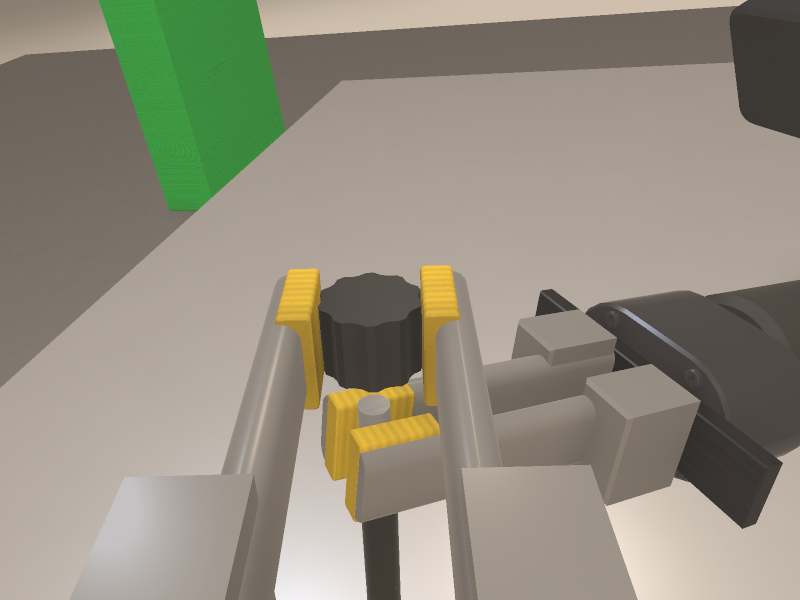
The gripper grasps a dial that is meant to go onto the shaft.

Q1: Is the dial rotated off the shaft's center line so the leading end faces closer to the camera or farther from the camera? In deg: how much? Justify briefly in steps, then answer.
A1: If it were straight, the dial would be seen about 54° from end-on
It's seen about 54° from end-on
Its tail end leans 54 - 54 = 0°
=> 0°
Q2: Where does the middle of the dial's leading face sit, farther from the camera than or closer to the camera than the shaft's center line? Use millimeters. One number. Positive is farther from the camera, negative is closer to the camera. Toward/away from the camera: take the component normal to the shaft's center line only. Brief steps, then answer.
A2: Leading end at [373, 361], shaft at [373, 404]
Gap along the axis ≈ 11.2 mm
Pushed straight on, it lands at [375, 397]
Its miss has a component of 6.7 px farther from the camera
Scale that way ≈ 2.58 px/mm
Offset = 6.7 / 2.58 = 2.6 mm
=> 2.6
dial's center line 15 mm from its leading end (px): [370, 307]
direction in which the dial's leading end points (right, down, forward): [0.02, 0.86, 0.51]
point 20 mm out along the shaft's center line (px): [370, 336]
